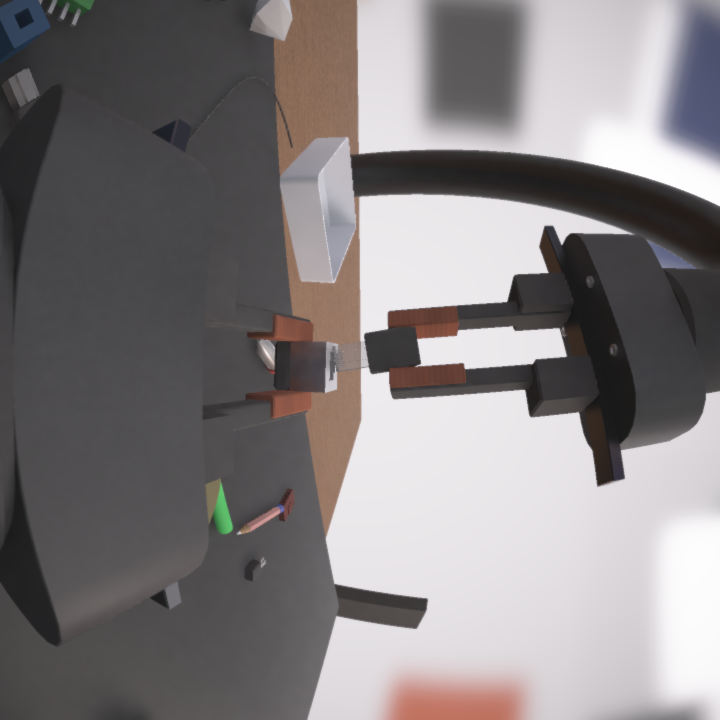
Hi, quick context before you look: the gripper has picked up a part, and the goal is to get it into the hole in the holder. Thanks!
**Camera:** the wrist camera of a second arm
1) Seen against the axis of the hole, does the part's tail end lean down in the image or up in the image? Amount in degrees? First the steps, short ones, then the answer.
Tip at (335, 358)
30 mm back along its center line: (402, 348)
If it were straight, that would be at (402, 360)
The difference has a component of 12.6 px up in the image
At about 2.29 px/mm, that's 12.6 / 2.29 = 5.5 mm
Its tail end leans asin(5.5 / 30) = 11° that way, so its tip points down in the image
=> 11° up
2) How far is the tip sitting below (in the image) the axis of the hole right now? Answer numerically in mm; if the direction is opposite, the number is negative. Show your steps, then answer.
Tip at (335, 358), hole at (331, 367)
Gap along the axis ≈ 1.2 mm
Pushed straight in, it lands at (333, 358)
Its miss has a component of 8.3 px up in the image
Scale that way ≈ 2.24 px/mm
Offset = 8.3 / 2.24 = 3.7 mm
=> -3.7
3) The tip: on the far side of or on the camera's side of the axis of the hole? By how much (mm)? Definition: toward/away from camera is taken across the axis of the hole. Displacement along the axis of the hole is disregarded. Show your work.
Tip at (335, 358), hole at (331, 367)
Gap along the axis ≈ 1.2 mm
Pushed straight in, it lands at (333, 358)
Its miss has a component of 1.0 px away from the camera
Scale that way ≈ 0.55 px/mm
Offset = 1.0 / 0.55 = 1.8 mm
=> 1.8 mm to the far side
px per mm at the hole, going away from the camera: 0.6
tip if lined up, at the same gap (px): (334, 367)
